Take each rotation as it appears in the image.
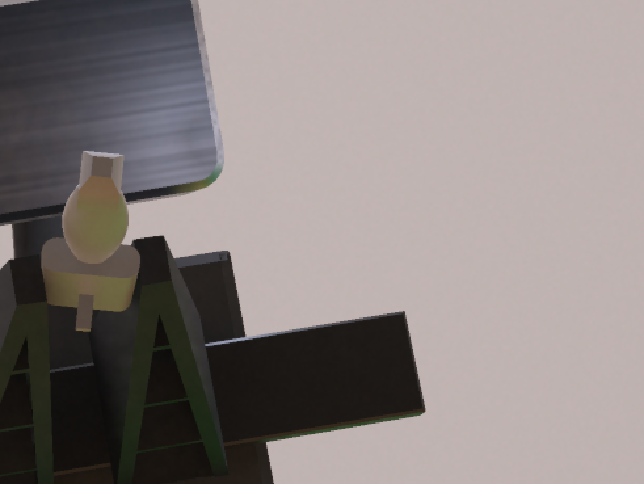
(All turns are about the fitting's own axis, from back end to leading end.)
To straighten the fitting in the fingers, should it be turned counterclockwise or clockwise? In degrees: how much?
Counterclockwise, 15.3 degrees

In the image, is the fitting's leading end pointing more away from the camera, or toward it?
Toward
